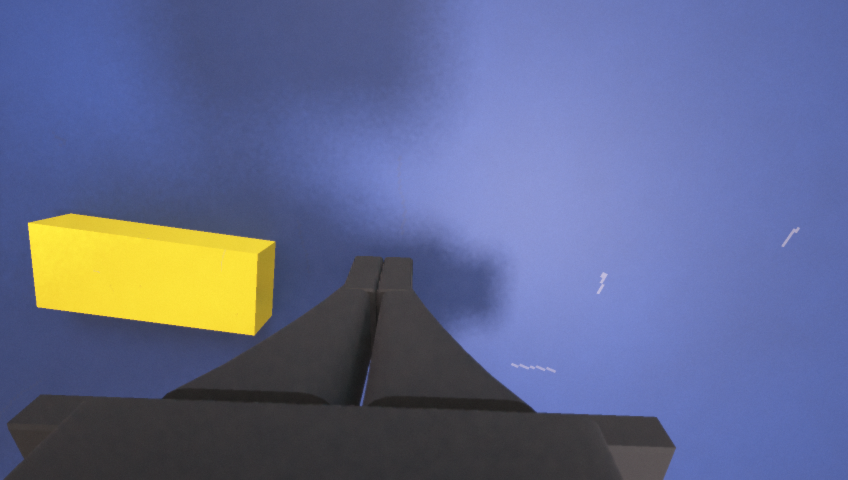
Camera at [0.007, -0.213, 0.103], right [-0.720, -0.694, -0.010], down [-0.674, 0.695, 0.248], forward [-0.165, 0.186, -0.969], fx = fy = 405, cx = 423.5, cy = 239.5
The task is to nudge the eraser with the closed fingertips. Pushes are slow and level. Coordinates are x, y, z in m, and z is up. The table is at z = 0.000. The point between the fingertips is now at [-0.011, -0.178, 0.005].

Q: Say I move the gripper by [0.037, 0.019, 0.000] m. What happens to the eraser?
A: It slides, and turns counterclockwise by about 10° (seen from above).

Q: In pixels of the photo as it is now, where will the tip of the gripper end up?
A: [225, 244]

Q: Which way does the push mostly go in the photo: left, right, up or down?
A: left

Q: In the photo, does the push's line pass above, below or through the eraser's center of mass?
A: Above it
